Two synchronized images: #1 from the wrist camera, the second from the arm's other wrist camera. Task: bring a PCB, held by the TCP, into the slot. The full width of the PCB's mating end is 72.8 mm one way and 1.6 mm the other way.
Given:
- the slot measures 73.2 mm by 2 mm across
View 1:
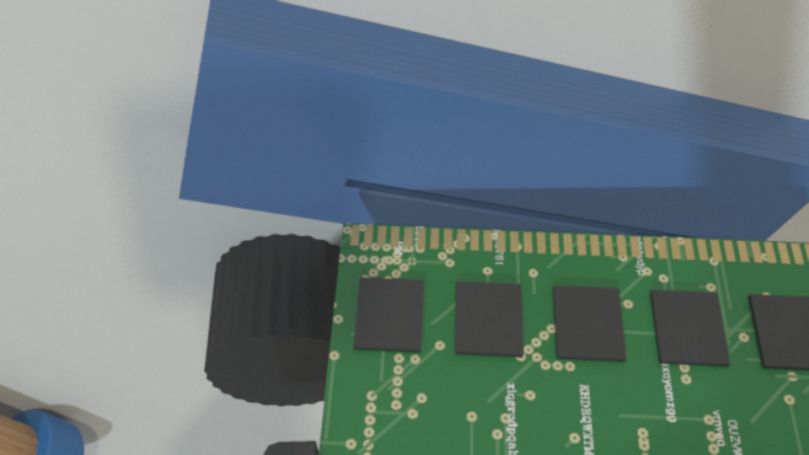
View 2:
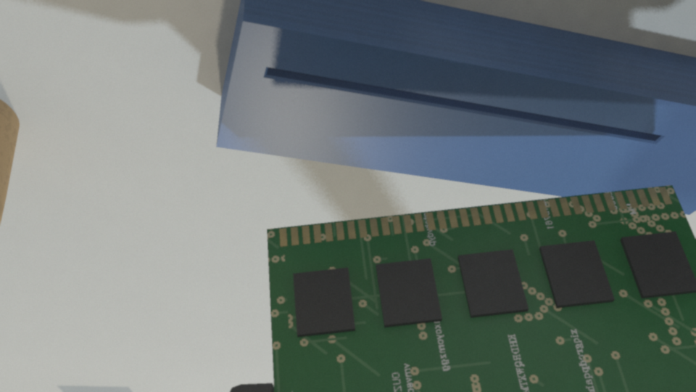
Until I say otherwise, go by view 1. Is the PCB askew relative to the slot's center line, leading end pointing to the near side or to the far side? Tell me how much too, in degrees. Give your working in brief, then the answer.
If it were straight, the PCB would be seen about 56° from end-on
It's seen about 58° from end-on
Its rear end leans 58 - 56 = 2° to the far side, so its leading end points to the near side
=> 2° to the near side
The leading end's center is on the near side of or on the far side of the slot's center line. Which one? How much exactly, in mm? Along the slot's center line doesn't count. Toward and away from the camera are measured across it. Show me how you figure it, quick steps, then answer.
View 1: leading end at [582, 235], slot at [551, 218]
View 2: leading end at [470, 208], slot at [477, 108]
Let g be the gap along the axis, d the offset away from view 1's camera, and s the offset to the right in view 1
s ≈ 4.3 mm
In view 1 it looks 3.4 mm out along the axis: 0.81 g + 0.59 d - 0.01 s = 3.4
In view 2 it looks 17.4 mm out along the axis: 0.81 g - 0.59 d + 0.05 s = 17.4
Solving: g = 12.7 mm, d = -11.6 mm
=> 11.6 mm to the near side
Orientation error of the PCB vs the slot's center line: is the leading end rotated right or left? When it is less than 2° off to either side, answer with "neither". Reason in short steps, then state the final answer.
Leading end at [582, 235]
30 mm back along its center line: [597, 426]
If it were straight, that would be at [622, 420]
The difference has a component of 25.6 px left
At about 7.78 px/mm, that's 25.6 / 7.78 = 3.3 mm
Its rear end leans asin(3.3 / 30) = 6° that way, so its leading end points right
=> Right
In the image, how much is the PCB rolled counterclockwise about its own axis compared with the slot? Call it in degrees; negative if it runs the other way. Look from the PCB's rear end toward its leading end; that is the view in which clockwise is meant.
18
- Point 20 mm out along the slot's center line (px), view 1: [570, 318]
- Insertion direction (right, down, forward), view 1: [-0.05, -0.80, 0.60]
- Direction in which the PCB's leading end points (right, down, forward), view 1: [0.05, -0.84, 0.54]
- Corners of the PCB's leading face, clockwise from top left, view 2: [275, 227], [663, 185], [660, 190], [276, 232]
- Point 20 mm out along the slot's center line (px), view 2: [489, 210]
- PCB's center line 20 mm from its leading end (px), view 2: [494, 311]
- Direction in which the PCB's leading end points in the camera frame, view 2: [-0.10, -0.83, 0.55]
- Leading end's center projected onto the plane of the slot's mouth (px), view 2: [463, 148]
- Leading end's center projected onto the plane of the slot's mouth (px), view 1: [568, 171]
